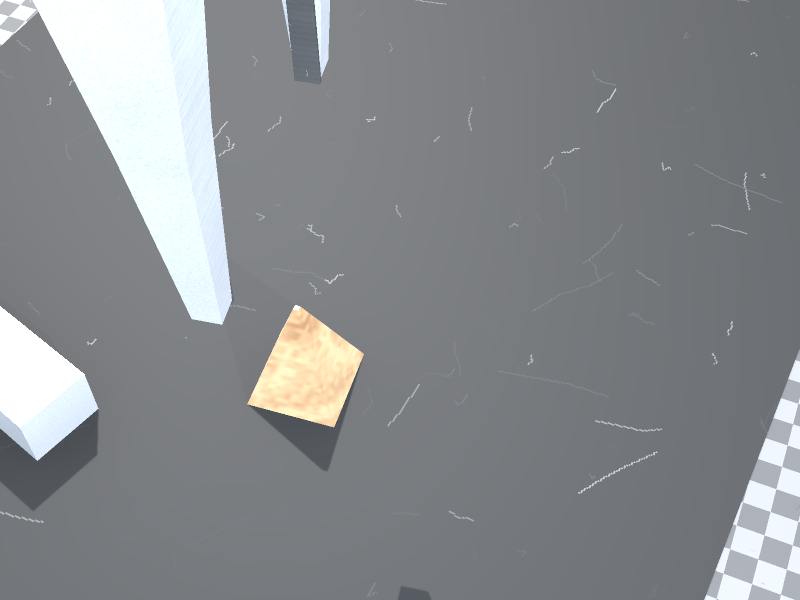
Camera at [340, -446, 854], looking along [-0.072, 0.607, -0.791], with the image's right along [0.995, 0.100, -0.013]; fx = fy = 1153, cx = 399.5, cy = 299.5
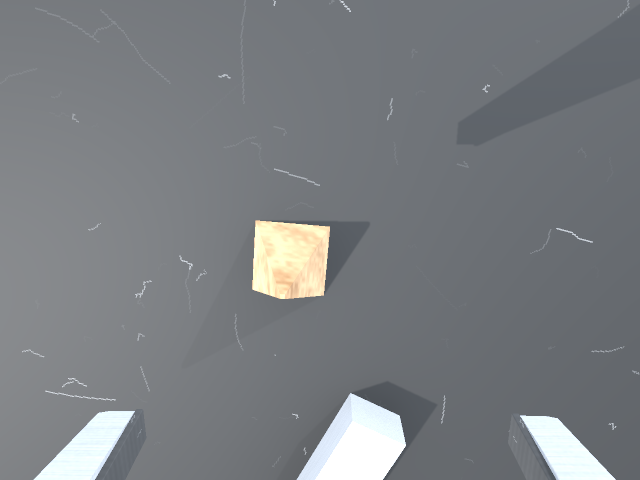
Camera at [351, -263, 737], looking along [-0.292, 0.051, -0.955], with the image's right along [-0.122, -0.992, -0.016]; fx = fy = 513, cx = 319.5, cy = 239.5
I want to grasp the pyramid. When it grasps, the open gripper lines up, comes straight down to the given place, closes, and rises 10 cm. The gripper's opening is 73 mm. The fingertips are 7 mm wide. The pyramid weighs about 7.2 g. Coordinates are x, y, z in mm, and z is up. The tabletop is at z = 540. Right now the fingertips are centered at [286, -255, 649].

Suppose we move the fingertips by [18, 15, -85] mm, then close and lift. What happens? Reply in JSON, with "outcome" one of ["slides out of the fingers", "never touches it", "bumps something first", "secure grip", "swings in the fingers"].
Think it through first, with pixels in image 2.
Open fingertips: [176, 231] and [384, 232]
Their height above the table: 25 mm
Way in: clear.
Between the pads: nothing. They close 9 mm to the side of it.
Answer: {"outcome": "never touches it"}

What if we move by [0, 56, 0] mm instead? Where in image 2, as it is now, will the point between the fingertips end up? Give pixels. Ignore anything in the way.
[55, 450]

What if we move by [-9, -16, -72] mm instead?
[376, 308]

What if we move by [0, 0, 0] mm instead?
[325, 425]

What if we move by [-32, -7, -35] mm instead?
[363, 440]

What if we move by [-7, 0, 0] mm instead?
[330, 455]

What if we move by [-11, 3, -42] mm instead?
[321, 365]
